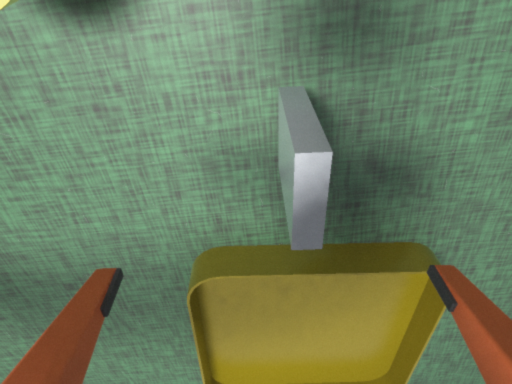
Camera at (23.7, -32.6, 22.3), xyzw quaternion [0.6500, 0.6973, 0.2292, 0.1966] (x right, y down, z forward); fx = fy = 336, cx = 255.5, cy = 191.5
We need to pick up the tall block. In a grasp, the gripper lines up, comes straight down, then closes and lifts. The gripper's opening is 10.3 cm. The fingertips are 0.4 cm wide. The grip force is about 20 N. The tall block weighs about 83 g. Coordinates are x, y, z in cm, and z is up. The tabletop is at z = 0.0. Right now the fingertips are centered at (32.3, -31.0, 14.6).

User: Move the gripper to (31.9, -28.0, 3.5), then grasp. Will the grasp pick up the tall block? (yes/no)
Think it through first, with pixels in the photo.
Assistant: Open fingertips: (229, 126) and (398, 126)
Their height above the table: 3.5 cm
Way in: clear.
The fingers overlap it by 5.7 cm from their tips.
Width at the pads: 1.7 cm
Once gripped, the pads press on it about 5° from head-on.
Weight: about 83 g
Center of mass: (298, 159), 1.7 cm horizontally from the middle of where it's gripped
The pads can hold that.
Answer: yes
